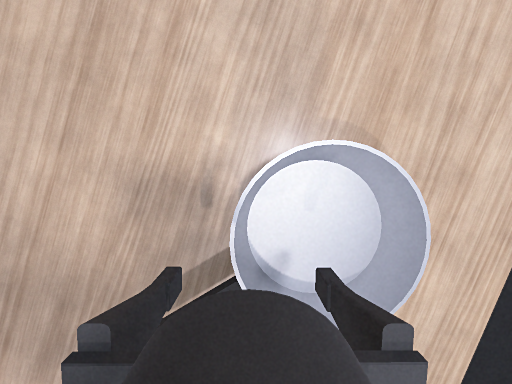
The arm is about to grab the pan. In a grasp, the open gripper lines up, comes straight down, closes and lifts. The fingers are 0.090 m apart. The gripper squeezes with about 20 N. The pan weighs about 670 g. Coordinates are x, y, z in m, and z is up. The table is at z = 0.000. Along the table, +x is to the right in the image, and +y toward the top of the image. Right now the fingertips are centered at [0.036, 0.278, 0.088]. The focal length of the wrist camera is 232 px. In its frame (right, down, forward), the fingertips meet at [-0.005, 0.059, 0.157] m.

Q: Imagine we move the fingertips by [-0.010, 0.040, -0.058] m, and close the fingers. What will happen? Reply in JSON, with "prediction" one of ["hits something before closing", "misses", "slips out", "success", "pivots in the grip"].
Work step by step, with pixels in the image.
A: Open fingertips: [189, 207] and [287, 208]
Their height above the table: 0.029 m
Way in: clear.
The fingers overlap it by 0.024 m from their tips.
Width at the pads: 0.012 m
Once gripped, the pads press on it about 20° from head-on.
Weight: about 670 g
Center of mass: [311, 236], 0.075 m horizontally from the middle of where it's gripped
That's more twist than the pads can resist.
Answer: {"prediction": "pivots in the grip"}
